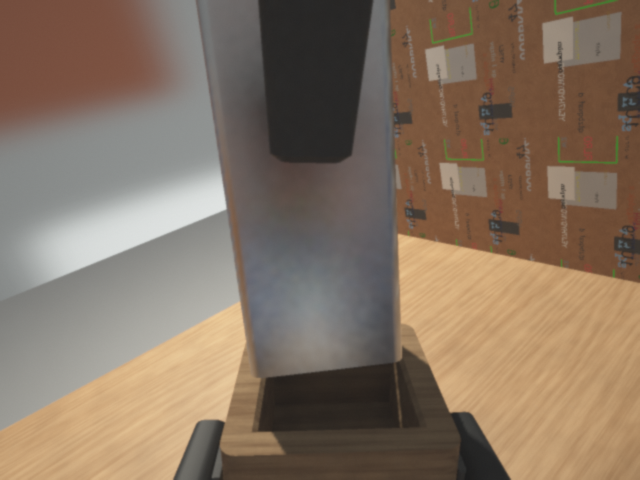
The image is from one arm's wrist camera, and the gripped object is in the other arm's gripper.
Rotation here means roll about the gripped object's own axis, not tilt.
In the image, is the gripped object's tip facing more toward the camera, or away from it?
Away
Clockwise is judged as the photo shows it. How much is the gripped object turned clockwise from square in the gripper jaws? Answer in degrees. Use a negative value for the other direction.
1
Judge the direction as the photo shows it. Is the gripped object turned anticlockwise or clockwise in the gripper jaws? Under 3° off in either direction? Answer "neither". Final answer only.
neither
